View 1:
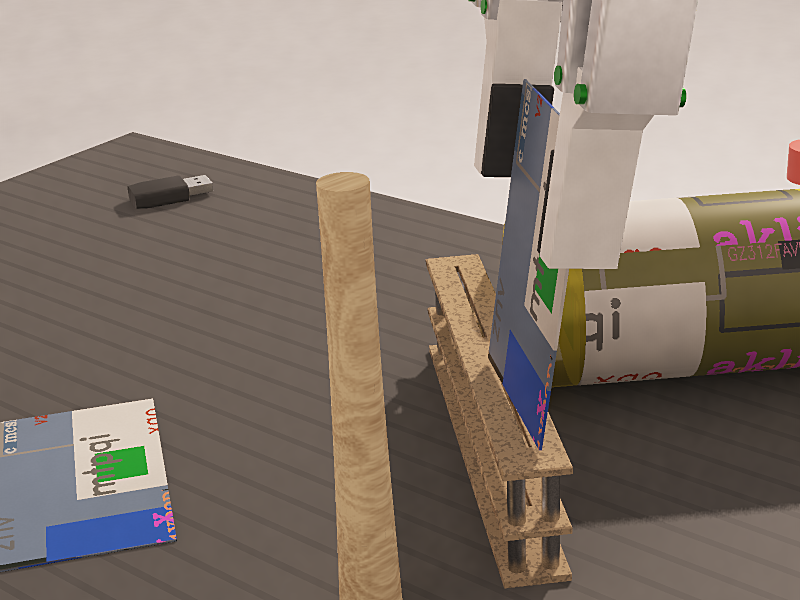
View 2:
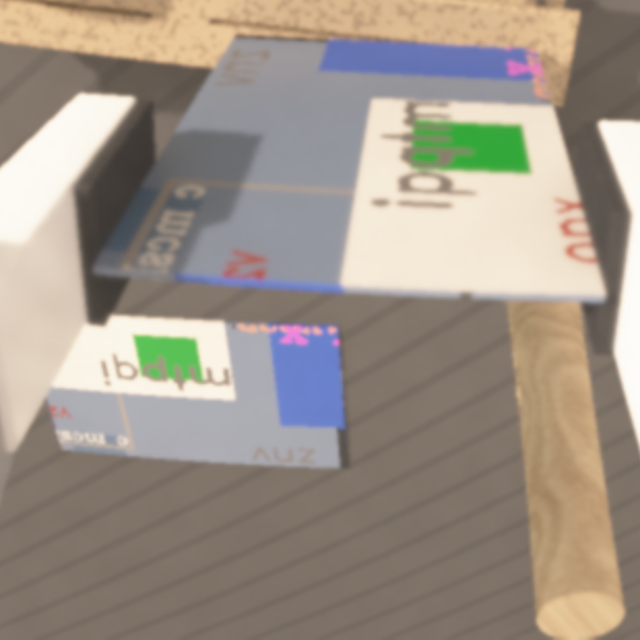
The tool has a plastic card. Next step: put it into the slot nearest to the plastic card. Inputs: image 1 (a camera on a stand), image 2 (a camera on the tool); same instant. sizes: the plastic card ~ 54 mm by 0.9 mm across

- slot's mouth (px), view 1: (509, 397)
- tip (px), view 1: (513, 401)
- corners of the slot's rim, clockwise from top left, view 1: (490, 355), (494, 354), (530, 444), (525, 445)
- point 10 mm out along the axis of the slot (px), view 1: (508, 366)
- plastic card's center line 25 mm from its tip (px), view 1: (524, 321)
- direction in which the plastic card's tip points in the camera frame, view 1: [-0.09, 0.91, 0.41]
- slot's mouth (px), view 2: (357, 38)
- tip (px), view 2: (385, 43)
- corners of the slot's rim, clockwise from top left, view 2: (214, 19), (502, 51), (501, 57), (214, 25)
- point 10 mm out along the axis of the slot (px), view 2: (353, 62)
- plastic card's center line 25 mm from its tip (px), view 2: (377, 90)
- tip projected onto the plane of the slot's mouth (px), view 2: (385, 40)
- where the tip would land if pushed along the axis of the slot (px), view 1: (513, 405)
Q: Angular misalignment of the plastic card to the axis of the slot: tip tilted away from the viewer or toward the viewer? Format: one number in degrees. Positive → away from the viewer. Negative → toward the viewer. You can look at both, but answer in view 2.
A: 8
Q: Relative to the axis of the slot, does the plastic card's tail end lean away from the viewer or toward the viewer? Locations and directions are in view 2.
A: toward
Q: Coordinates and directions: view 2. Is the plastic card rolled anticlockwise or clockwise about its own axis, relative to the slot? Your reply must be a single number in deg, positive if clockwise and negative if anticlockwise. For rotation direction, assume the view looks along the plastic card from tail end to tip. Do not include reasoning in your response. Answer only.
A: -4
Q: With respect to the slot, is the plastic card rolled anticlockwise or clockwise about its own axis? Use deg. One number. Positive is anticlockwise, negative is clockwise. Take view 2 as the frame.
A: 4
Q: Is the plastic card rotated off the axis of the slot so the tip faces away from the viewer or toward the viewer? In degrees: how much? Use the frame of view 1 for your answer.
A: toward, 2 degrees
